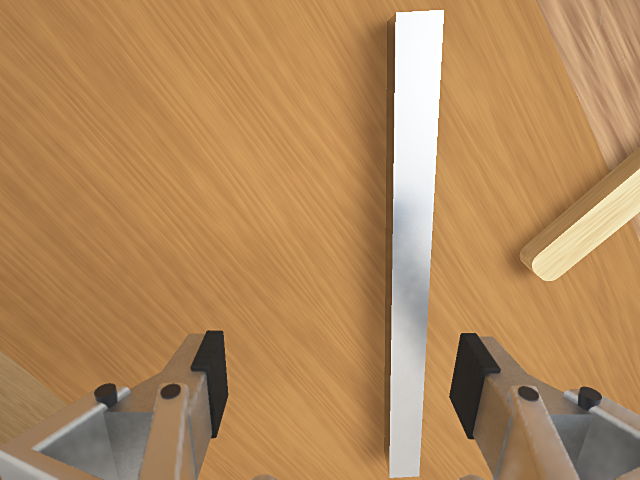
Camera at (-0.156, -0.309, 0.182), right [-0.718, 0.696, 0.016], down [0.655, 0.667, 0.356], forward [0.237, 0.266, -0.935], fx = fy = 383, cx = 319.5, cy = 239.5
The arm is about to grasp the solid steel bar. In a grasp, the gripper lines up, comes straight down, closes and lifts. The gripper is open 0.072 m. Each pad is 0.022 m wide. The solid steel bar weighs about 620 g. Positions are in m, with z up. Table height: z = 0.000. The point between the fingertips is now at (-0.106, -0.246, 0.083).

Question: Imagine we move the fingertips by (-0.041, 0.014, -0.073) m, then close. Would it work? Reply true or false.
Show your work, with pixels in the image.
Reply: Open fingertips: (338, 229) and (487, 232)
Their height above the table: 0.009 m
Way in: clear.
The fingers overlap it by 0.009 m from their tips.
Width at the pads: 0.018 m
Once gripped, the pads press on it head-on.
Weight: about 620 g
Center of mass: (406, 289), 0.032 m horizontally from the middle of where it's gripped
The pads can hold that.
Answer: true

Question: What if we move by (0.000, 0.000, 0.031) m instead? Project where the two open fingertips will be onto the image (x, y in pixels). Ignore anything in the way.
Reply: (198, 449) and (497, 450)

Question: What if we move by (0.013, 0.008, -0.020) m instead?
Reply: (231, 360) and (420, 362)
